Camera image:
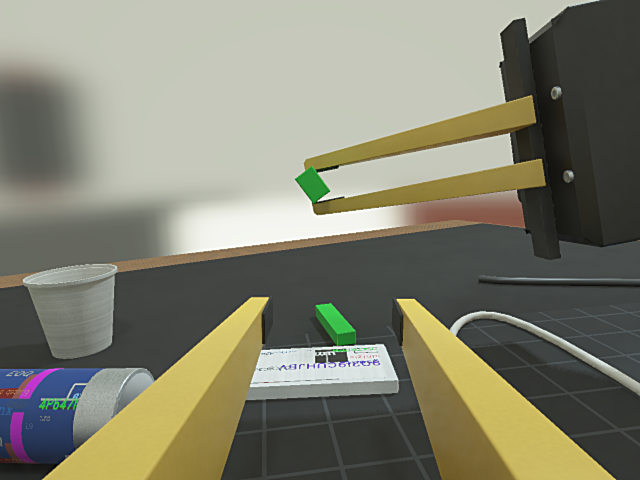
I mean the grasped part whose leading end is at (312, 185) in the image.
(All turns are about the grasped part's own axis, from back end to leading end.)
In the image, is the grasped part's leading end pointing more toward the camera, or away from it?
toward

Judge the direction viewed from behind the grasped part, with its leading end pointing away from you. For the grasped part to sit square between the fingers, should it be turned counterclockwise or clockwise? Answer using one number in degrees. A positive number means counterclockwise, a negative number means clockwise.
25
